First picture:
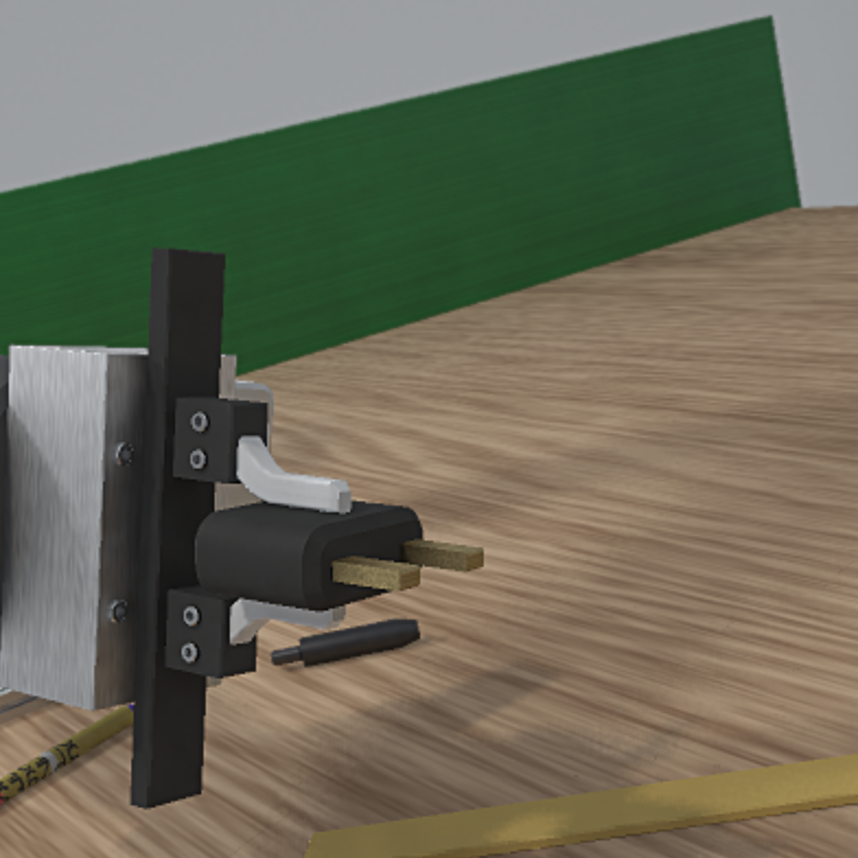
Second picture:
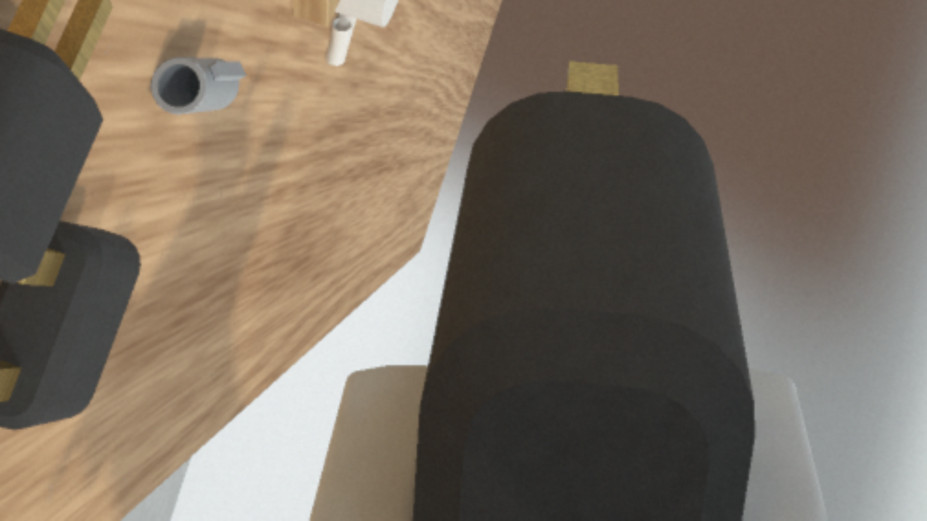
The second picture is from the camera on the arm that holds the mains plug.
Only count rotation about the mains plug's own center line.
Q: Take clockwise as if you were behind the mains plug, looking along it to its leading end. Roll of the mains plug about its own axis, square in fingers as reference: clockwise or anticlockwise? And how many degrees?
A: Clockwise, 5°
